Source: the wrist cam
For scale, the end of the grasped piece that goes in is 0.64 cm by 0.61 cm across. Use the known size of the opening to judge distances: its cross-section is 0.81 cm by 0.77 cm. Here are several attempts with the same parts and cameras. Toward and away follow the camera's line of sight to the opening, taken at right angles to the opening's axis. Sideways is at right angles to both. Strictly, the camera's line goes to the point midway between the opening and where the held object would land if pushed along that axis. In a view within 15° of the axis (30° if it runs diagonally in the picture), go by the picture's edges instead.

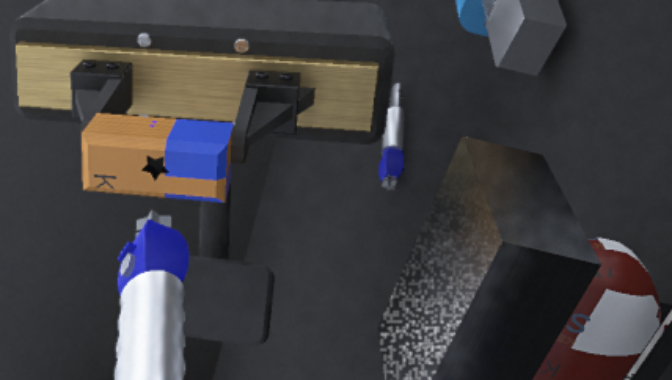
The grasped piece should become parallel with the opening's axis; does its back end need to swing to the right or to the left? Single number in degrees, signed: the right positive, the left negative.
-13
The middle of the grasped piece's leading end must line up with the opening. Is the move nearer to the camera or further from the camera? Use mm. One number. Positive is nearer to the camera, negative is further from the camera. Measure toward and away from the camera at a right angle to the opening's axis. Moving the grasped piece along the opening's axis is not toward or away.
-22.0
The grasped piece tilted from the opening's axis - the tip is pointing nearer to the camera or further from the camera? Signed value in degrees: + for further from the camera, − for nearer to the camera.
-8
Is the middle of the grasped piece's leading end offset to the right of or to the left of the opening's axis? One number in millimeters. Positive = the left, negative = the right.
-5.0
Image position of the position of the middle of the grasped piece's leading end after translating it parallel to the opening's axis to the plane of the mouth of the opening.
(203, 105)
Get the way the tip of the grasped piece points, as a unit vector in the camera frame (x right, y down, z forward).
[0.02, -0.56, 0.83]
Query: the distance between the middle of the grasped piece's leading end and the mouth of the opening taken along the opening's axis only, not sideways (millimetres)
68.4 mm

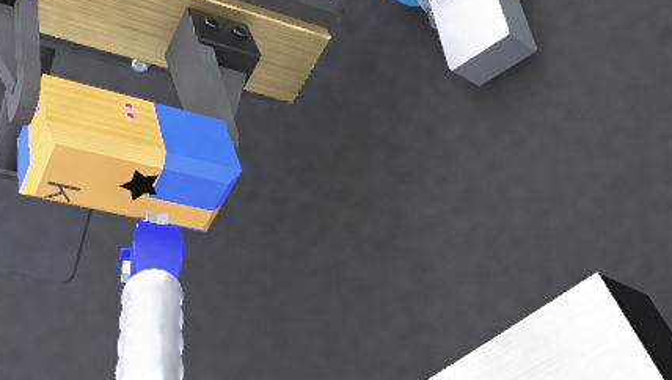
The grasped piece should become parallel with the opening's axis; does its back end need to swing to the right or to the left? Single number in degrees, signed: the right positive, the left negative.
9
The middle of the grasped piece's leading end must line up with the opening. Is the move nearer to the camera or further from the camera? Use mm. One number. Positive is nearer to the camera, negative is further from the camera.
1.9
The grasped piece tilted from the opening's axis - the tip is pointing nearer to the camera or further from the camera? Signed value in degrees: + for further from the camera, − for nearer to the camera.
5
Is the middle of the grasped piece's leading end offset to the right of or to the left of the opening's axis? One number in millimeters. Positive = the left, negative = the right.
-1.2
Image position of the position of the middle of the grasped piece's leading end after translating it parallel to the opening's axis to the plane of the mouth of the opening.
(148, 191)
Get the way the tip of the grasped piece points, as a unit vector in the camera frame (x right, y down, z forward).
[0.02, -0.56, 0.83]
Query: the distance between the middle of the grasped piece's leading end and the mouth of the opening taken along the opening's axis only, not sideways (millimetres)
8.9 mm

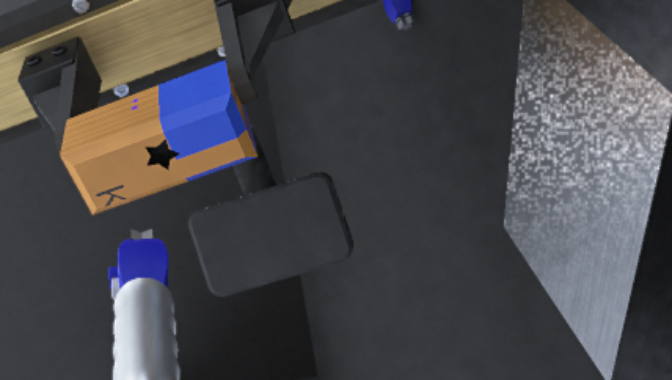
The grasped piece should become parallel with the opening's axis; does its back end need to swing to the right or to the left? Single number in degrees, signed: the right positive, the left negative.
-2
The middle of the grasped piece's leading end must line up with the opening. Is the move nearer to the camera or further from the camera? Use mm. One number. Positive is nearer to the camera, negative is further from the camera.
1.5
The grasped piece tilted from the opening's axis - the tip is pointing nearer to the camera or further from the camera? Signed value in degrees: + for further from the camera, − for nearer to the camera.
2
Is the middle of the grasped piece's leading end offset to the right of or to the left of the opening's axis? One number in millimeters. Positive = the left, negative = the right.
3.9
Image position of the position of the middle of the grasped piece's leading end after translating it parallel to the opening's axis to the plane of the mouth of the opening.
(143, 161)
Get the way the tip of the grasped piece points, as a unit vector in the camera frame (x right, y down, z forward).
[-0.03, -0.47, 0.88]
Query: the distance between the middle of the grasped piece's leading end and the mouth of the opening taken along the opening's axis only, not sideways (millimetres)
29.4 mm

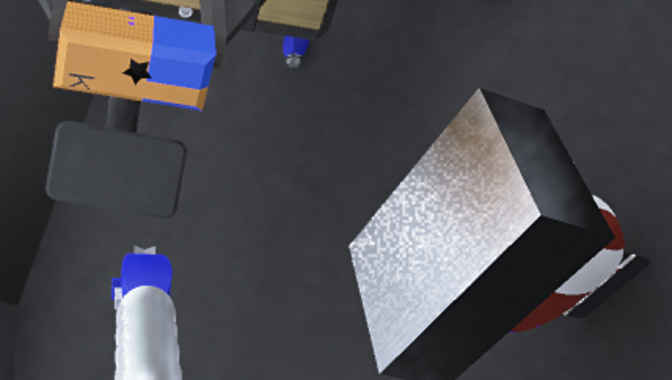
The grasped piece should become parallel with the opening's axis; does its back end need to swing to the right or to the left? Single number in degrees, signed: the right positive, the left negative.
-2
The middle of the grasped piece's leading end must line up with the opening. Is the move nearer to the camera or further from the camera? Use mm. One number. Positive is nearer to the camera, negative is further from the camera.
2.3
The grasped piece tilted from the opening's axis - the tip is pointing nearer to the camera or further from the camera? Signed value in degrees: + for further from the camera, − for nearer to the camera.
11
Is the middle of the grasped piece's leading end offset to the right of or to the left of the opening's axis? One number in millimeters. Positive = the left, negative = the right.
-4.0
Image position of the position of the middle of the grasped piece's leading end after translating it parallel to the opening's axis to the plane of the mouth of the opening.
(152, 80)
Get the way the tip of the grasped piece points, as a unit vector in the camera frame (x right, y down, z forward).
[-0.03, -0.39, 0.92]
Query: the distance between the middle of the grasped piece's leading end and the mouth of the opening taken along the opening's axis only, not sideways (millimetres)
69.7 mm

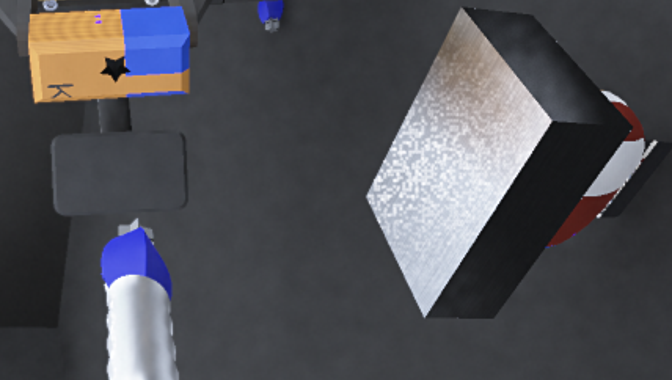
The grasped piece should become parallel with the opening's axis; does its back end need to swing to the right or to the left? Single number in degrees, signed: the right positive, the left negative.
2
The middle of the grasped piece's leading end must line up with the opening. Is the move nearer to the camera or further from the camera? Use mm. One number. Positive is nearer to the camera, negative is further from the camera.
0.0
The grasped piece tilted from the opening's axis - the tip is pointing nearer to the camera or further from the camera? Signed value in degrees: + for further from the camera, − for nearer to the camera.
3
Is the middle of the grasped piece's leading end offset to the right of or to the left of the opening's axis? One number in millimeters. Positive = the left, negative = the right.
0.0
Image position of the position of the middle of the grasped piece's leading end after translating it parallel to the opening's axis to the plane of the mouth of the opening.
(115, 68)
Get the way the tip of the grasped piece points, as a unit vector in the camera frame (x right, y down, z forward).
[-0.06, -0.52, 0.85]
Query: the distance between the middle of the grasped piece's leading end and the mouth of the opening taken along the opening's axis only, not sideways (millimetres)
65.1 mm

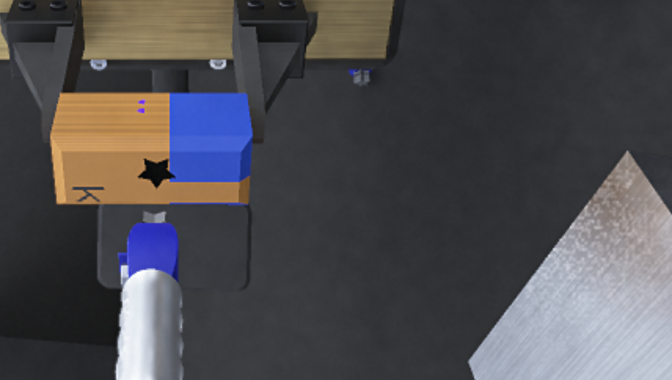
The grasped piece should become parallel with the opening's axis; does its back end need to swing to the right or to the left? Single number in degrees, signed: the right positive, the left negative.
0
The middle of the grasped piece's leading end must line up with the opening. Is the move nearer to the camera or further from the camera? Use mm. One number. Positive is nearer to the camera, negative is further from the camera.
0.0
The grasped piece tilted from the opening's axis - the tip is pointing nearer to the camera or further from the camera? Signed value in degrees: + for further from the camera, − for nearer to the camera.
0
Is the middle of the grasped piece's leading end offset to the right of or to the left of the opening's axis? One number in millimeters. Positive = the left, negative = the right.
0.0
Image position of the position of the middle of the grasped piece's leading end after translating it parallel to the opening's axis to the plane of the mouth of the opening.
(156, 172)
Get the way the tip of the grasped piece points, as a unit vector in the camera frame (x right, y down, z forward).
[0.02, -0.56, 0.83]
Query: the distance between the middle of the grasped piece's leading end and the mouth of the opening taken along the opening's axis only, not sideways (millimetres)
16.0 mm

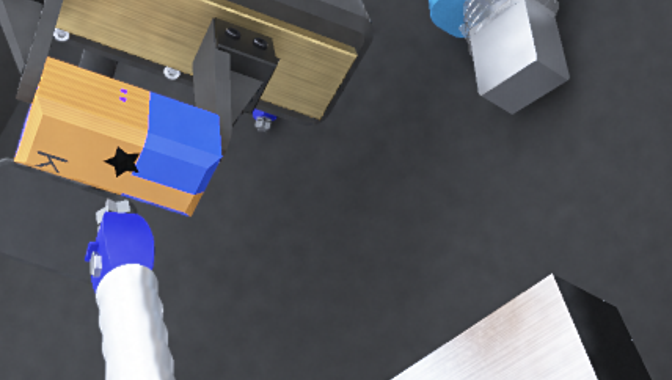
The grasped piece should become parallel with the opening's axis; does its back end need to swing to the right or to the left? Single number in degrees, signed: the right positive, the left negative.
-10
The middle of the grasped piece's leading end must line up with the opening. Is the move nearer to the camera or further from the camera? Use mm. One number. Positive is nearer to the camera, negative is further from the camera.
-4.3
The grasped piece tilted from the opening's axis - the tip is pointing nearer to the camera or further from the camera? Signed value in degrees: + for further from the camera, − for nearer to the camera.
-4
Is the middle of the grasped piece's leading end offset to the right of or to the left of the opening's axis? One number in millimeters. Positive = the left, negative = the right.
0.9
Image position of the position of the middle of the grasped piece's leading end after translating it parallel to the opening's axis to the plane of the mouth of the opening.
(120, 144)
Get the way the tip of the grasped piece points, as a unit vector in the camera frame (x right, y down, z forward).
[-0.14, -0.62, 0.77]
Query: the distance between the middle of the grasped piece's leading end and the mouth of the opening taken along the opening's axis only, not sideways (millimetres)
21.6 mm

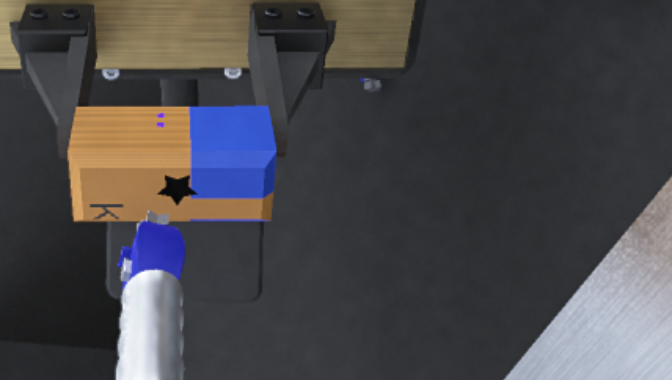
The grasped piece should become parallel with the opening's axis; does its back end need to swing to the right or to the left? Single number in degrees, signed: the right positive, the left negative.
0
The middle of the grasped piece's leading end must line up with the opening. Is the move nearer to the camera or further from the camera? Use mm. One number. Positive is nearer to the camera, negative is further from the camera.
0.3
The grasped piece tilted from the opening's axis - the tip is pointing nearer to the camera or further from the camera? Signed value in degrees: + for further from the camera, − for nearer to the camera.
0
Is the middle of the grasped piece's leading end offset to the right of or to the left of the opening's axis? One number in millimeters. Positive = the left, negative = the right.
4.2
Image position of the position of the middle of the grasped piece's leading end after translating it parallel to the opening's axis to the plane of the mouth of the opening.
(156, 189)
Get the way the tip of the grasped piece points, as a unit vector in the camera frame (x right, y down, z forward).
[0.02, -0.56, 0.83]
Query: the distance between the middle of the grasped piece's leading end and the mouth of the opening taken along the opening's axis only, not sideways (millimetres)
10.1 mm
